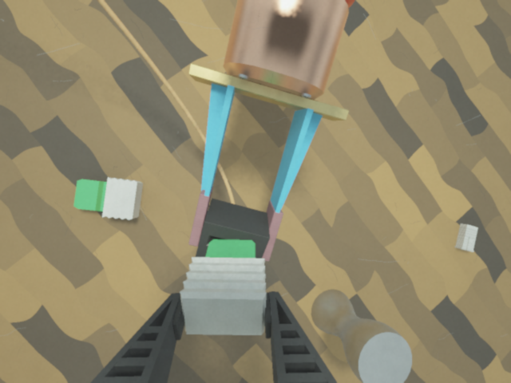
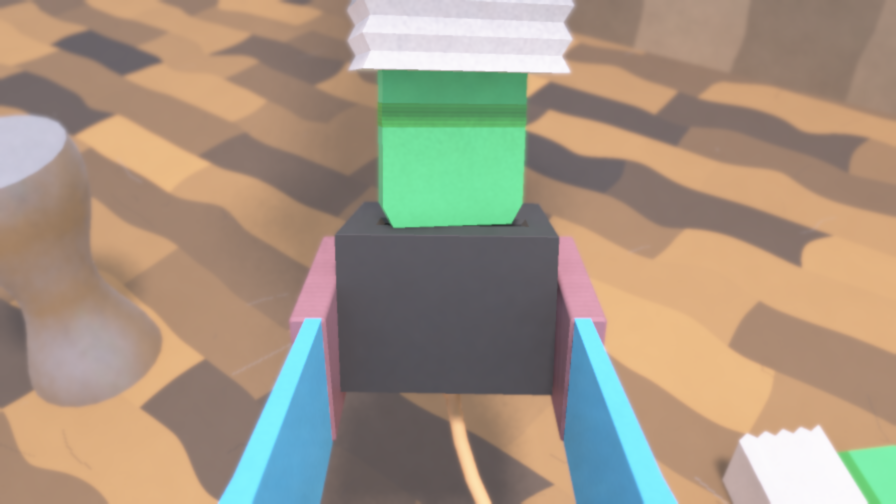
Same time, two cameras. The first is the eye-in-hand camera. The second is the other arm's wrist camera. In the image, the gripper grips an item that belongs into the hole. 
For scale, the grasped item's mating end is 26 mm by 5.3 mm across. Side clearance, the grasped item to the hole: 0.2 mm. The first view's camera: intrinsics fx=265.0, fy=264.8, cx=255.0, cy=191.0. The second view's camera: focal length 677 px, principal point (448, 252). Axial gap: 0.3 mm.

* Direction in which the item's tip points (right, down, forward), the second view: [-0.02, 0.97, 0.24]
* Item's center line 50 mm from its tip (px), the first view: (223, 315)
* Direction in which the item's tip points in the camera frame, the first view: [0.00, -0.42, 0.91]
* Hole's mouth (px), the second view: (452, 222)
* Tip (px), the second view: (450, 223)
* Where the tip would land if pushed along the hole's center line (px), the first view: (232, 242)
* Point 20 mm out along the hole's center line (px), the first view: (228, 269)
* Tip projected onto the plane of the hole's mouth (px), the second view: (450, 224)
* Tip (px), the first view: (232, 243)
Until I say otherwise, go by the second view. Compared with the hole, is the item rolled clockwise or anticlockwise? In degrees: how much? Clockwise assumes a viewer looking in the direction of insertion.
Anticlockwise, 16 degrees
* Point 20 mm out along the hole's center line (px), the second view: (453, 114)
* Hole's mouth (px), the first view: (231, 245)
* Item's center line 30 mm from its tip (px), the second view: (453, 55)
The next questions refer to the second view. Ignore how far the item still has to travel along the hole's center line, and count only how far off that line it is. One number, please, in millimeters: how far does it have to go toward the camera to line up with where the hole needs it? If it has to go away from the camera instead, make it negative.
-2.5 mm
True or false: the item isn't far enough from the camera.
True
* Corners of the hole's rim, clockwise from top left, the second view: (385, 218), (521, 219), (523, 225), (381, 224)
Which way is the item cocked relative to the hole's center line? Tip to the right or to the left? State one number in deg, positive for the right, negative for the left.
-1
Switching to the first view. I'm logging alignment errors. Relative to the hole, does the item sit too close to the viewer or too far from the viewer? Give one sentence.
It sits too close to the viewer.
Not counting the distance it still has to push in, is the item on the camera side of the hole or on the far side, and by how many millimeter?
On the camera side, 2.4 mm.
